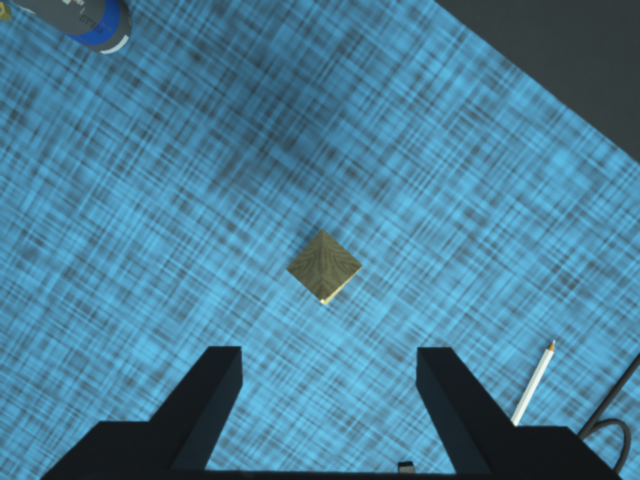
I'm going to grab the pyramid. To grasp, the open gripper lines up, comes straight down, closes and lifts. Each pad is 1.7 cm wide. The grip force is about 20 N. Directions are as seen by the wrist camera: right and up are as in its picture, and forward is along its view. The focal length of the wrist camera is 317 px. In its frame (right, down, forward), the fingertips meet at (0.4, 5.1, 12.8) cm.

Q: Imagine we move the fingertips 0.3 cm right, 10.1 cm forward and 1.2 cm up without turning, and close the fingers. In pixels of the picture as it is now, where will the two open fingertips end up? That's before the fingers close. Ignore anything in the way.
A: (281, 293) and (378, 293)

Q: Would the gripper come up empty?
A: No

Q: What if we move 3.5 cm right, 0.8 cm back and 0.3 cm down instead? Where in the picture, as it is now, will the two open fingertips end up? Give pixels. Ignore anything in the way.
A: (329, 382) and (515, 383)

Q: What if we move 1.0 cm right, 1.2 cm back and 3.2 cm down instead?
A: (262, 465) and (454, 467)

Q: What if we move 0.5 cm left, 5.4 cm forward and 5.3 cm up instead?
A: (257, 237) and (379, 236)

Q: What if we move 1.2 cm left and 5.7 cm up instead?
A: (212, 225) and (385, 224)
